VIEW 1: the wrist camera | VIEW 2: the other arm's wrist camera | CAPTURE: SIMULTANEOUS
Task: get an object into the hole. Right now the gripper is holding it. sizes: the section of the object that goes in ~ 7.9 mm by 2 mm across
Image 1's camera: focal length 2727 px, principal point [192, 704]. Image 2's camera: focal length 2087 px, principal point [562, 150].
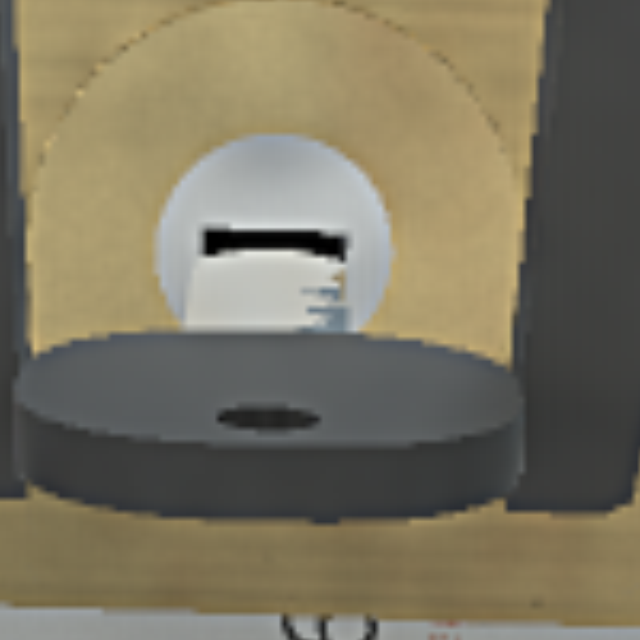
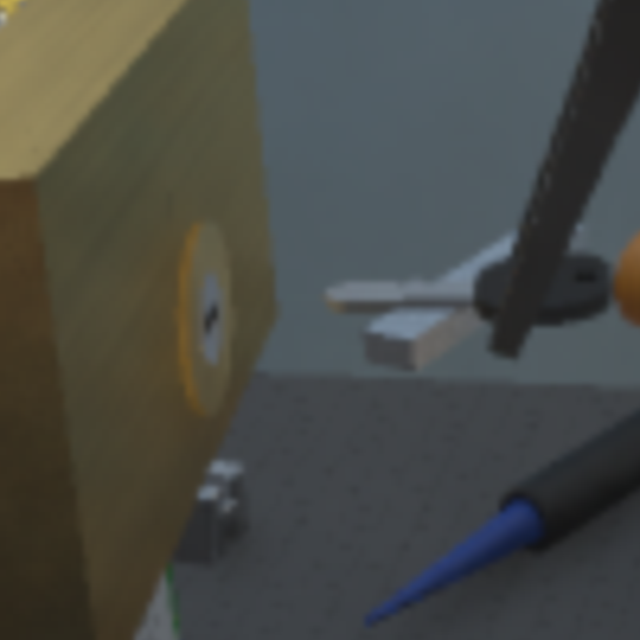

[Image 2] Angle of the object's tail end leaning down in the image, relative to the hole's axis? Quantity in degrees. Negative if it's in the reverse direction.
-1.3
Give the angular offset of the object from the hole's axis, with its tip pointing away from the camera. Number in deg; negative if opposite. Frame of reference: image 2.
1.5
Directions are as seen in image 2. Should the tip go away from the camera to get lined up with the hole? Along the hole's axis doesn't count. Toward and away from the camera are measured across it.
yes
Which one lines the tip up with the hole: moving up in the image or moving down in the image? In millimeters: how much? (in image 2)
down, 3 mm
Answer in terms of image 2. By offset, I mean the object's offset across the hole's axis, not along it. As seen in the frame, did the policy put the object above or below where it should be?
Above
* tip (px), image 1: [272, 269]
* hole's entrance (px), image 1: [274, 252]
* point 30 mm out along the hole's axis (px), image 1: [279, 383]
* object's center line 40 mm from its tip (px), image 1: [266, 463]
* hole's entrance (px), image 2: [211, 317]
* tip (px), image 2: [326, 298]
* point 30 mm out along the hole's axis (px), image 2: [408, 313]
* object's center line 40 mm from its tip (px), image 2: [592, 286]
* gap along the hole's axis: 18 mm
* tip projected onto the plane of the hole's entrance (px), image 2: [208, 300]
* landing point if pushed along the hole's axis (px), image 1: [269, 202]
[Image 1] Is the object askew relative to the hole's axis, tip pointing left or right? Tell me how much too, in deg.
right, 0.8°
